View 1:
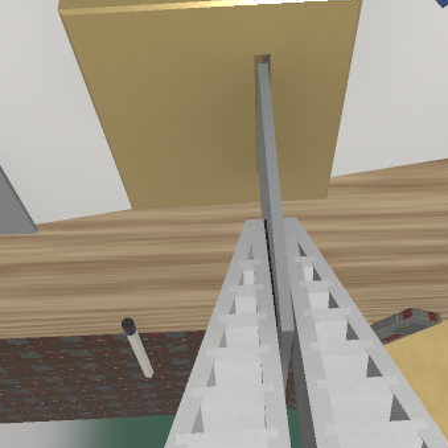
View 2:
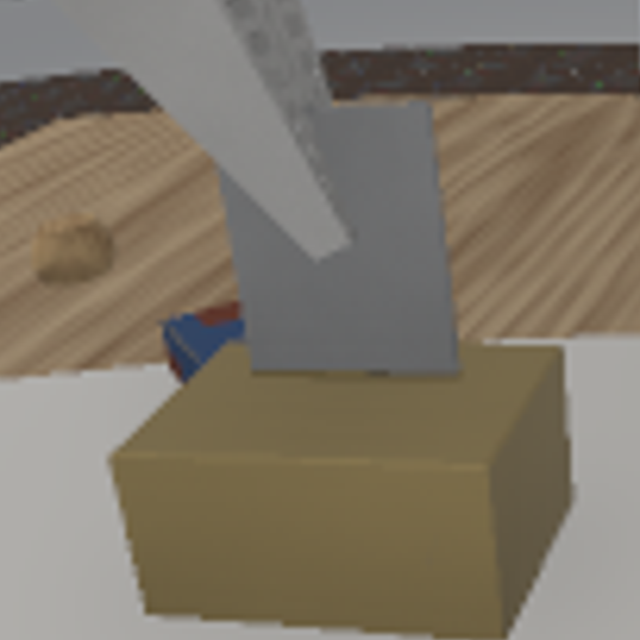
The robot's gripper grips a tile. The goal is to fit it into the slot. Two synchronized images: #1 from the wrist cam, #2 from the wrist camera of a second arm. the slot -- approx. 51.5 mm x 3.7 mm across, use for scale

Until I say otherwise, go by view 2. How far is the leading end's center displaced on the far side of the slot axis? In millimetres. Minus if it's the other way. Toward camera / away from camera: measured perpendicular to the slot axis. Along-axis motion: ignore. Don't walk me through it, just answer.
-0.2
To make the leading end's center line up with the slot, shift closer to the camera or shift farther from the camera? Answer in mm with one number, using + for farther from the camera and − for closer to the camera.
0.2
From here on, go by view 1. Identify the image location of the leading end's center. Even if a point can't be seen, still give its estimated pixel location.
x=262, y=127
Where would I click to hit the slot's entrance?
x=262, y=122
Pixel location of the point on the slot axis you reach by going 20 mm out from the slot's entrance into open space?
x=268, y=187
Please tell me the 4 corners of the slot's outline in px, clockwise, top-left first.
x=254, y=55, x=270, y=54, x=268, y=173, x=256, y=174
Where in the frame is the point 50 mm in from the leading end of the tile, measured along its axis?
x=278, y=312
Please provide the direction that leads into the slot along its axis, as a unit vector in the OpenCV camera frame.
[-0.05, -0.83, 0.56]
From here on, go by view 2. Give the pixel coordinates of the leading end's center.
x=354, y=369
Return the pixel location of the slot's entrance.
x=353, y=375
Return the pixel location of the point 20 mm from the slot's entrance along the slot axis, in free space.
x=341, y=293
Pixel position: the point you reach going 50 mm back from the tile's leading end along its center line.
x=323, y=159
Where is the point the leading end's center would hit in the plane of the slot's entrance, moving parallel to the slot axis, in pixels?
x=354, y=375
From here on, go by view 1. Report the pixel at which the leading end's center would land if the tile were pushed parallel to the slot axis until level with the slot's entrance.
x=262, y=123
